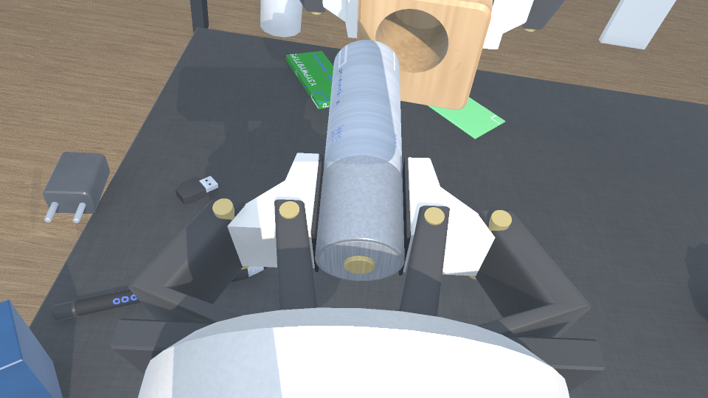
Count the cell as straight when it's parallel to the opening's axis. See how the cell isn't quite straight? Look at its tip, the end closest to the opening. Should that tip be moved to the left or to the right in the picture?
Right
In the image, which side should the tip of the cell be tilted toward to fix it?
Right
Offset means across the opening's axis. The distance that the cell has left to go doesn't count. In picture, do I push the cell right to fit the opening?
Yes
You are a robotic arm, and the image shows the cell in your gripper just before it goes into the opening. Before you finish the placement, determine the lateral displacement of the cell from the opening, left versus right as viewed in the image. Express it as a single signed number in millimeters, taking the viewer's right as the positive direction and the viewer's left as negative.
-11.1 mm
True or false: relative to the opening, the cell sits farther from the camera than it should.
True
